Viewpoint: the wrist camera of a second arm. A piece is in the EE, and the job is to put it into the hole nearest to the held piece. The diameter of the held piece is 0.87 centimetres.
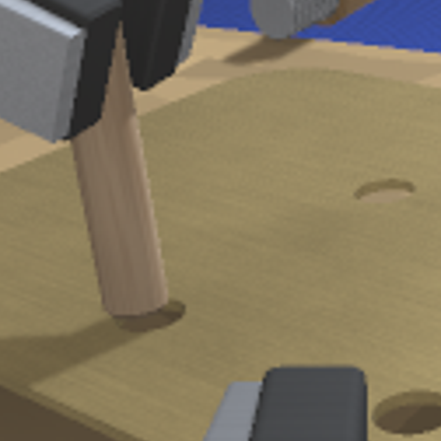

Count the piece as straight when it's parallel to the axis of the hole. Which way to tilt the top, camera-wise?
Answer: Toward the camera.
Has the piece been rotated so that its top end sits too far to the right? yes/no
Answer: yes
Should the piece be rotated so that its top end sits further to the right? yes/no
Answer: no
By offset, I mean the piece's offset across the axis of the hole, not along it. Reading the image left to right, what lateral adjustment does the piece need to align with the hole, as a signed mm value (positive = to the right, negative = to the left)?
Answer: +1.5 mm
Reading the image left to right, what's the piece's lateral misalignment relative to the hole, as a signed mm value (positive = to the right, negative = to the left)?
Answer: -1.5 mm
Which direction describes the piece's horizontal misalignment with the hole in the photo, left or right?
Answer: Left
